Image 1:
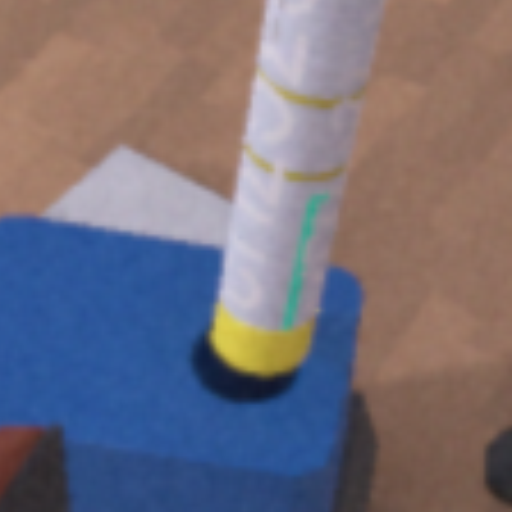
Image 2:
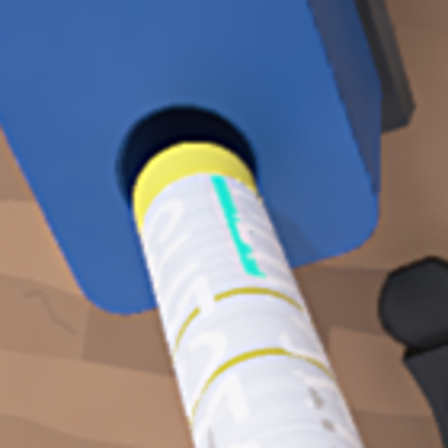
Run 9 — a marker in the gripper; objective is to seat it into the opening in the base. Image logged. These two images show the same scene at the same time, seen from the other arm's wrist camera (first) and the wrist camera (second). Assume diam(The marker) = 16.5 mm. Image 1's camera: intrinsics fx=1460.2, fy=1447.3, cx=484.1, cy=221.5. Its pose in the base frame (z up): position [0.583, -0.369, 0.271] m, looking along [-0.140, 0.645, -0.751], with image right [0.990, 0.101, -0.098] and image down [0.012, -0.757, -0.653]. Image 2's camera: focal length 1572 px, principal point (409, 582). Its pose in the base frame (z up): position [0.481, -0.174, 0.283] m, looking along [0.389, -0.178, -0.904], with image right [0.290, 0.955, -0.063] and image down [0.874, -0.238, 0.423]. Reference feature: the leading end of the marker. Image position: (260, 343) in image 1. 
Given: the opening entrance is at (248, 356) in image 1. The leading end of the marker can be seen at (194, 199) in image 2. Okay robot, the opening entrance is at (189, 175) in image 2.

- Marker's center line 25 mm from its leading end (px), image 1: (281, 233)
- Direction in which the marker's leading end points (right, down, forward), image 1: [-0.23, 0.77, 0.59]
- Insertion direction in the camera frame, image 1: [-0.14, 0.63, 0.76]
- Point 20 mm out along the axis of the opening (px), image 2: (173, 240)
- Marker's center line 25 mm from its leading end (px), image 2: (223, 284)
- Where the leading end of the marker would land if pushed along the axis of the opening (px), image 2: (197, 186)
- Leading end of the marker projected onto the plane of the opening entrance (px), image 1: (260, 356)
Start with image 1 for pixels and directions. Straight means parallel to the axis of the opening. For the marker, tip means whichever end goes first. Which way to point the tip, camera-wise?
Away from the camera.
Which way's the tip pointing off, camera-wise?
Toward the camera.
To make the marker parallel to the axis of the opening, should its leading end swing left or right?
Right
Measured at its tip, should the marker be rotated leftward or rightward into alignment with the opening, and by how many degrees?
Rightward, 6°
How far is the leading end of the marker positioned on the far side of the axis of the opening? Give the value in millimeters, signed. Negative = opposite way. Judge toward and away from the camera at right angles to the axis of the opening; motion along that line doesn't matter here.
+0.1
